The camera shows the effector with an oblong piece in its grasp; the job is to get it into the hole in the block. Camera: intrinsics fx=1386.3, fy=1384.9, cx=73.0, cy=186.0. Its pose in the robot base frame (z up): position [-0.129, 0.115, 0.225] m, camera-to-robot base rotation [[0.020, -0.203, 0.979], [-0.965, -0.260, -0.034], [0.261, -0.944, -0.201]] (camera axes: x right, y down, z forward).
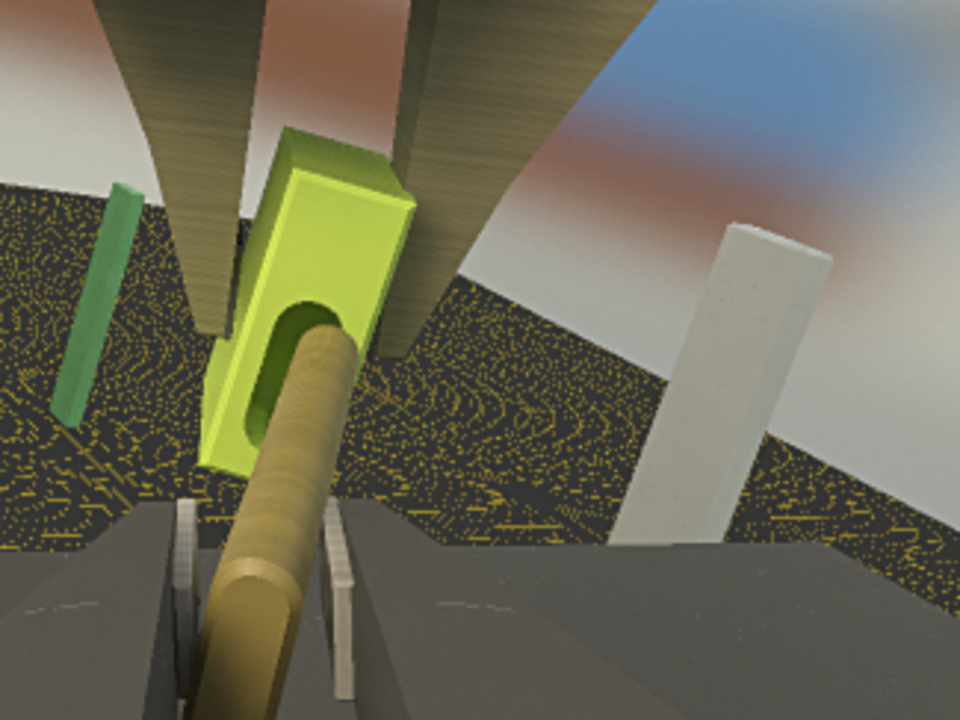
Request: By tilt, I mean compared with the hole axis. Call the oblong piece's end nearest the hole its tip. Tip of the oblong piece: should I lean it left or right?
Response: Left.
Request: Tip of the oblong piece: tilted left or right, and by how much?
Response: Right by 9°
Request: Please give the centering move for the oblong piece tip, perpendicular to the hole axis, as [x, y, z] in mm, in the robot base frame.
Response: [0.3, 2.6, -1.8]
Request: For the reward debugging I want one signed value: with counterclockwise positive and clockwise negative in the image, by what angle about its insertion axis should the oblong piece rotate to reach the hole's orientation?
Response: -5°
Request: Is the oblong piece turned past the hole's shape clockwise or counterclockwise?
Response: counterclockwise
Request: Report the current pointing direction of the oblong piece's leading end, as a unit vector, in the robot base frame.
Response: [0.97, -0.23, 0.09]
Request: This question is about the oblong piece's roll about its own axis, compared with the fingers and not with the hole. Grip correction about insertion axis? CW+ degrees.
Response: -14°
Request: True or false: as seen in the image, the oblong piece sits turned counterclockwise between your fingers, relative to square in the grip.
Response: False
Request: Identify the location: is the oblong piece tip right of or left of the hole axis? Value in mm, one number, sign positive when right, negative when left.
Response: 3.2
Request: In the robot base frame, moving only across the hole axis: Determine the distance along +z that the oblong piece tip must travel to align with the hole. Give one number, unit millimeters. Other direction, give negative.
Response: -1.8
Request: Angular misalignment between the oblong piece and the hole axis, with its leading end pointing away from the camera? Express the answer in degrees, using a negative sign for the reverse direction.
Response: 0
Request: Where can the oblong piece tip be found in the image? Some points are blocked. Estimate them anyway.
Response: (317, 399)
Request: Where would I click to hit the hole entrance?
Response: (293, 380)
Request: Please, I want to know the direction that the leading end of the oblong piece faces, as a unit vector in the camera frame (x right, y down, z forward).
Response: [0.27, -0.22, 0.94]
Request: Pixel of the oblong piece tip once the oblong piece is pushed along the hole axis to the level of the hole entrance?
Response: (312, 374)
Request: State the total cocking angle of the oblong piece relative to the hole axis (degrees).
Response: 9
